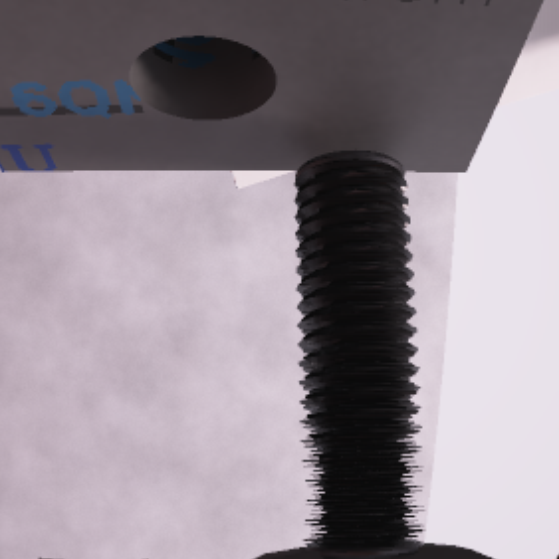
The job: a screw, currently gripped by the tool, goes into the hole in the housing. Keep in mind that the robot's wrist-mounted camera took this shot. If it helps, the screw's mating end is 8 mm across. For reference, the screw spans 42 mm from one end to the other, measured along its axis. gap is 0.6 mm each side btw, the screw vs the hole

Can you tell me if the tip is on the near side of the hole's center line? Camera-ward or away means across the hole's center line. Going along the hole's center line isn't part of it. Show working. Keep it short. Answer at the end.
Tip at [350, 171], hole at [202, 81]
Gap along the axis ≈ 1.8 mm
Pushed straight in, it lands at [349, 150]
Its miss has a component of 69.1 px to the far side
Scale that way ≈ 8.05 px/mm
Offset = 69.1 / 8.05 = 8.6 mm
Answer: No
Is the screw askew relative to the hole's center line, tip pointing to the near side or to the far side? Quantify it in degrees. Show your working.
If it were straight, the screw would be seen about 62° from end-on
It's seen about 67° from end-on
Its back end leans 67 - 62 = 5° to the far side, so its tip points to the near side
Answer: 5 degrees to the near side
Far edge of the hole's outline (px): [208, 120]
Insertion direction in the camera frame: [-0.01, -0.92, 0.39]
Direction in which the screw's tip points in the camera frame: [-0.02, -0.95, 0.31]
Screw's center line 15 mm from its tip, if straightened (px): [358, 382]
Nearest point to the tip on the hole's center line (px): [201, 105]
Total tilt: 5 degrees
